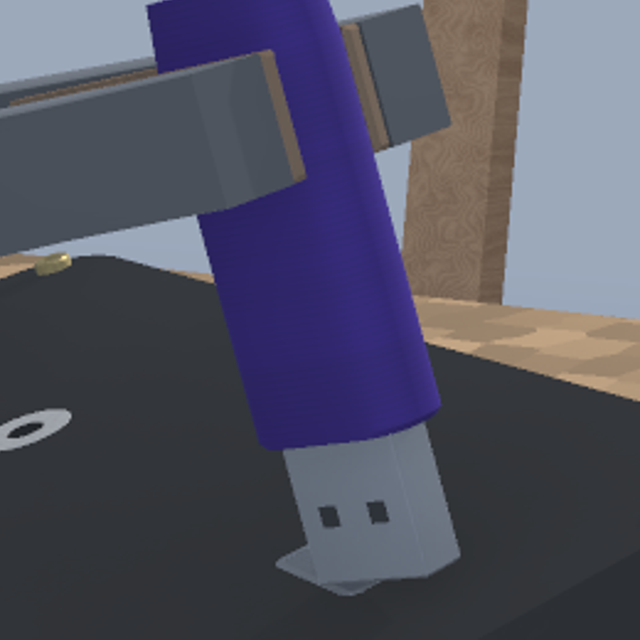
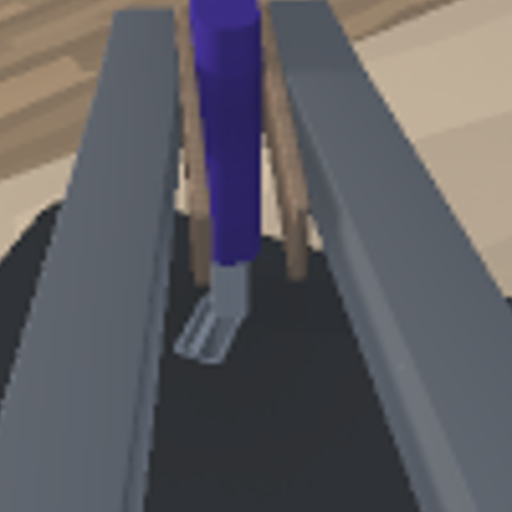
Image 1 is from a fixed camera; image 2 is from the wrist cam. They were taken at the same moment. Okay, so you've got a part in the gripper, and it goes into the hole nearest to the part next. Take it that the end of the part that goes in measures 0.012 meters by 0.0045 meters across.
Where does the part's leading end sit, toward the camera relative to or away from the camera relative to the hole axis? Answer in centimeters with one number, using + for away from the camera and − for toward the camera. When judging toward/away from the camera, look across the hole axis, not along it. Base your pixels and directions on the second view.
0.82
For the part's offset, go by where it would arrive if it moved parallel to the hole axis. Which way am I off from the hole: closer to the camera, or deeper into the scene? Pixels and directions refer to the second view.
Deeper into the scene.
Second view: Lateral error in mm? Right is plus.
1.4 mm
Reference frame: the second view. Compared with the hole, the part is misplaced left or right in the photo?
Right
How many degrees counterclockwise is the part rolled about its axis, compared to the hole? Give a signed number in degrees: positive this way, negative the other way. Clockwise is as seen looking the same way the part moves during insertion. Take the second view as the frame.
22
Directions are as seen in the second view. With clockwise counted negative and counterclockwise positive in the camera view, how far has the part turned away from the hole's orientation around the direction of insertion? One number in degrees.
+22°
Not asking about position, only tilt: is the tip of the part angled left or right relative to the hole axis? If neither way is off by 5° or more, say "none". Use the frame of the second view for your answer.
Right
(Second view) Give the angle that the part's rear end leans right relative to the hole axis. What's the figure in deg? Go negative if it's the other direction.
-7
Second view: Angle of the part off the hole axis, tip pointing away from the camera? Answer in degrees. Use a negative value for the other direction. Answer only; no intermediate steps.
6
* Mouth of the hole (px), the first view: (341,563)
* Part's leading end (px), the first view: (389,572)
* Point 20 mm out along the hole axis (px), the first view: (271,344)
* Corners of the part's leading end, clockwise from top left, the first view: (317,586), (353,566), (462,557), (428,577)
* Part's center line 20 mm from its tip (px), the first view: (325,335)
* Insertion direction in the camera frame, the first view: [0.25, 0.94, 0.24]
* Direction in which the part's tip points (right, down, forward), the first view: [0.25, 0.96, 0.08]
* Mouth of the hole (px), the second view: (211,328)
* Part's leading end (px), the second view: (227,289)
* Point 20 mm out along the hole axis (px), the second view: (230,212)
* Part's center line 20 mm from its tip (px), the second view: (227,181)
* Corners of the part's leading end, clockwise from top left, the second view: (209,262), (240,260), (247,317), (215,319)
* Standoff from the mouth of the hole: 0.09 cm
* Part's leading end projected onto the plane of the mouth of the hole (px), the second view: (227,294)
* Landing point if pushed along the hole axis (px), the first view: (393,582)
